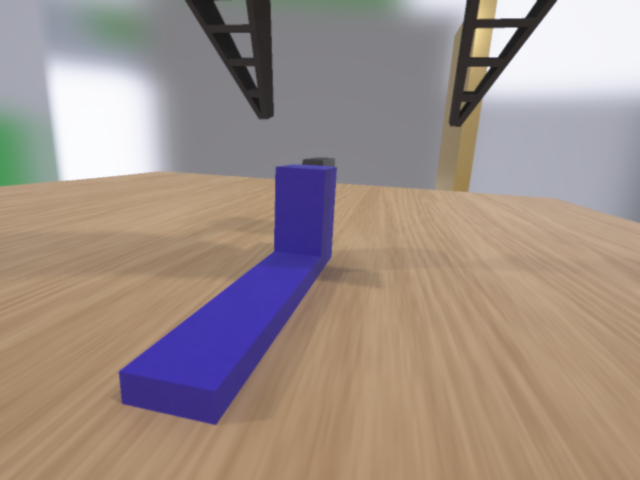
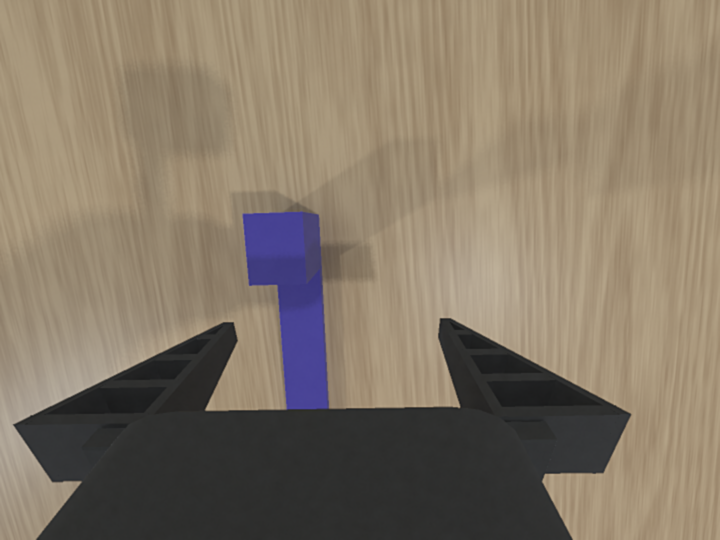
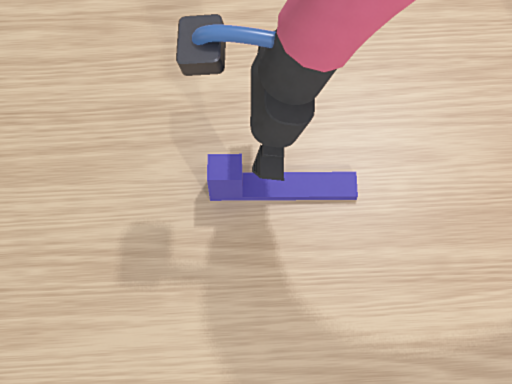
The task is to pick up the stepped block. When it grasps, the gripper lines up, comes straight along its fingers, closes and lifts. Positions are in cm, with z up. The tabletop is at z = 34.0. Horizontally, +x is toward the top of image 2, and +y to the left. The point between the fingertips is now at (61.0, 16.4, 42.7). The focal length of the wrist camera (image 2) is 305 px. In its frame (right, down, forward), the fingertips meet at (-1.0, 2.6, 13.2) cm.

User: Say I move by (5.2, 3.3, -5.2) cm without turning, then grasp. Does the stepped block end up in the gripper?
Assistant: Yes.

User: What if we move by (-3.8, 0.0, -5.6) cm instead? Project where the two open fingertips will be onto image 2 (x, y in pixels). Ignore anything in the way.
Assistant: (275, 356) and (413, 354)

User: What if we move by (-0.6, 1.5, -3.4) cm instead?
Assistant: (233, 319) and (394, 316)
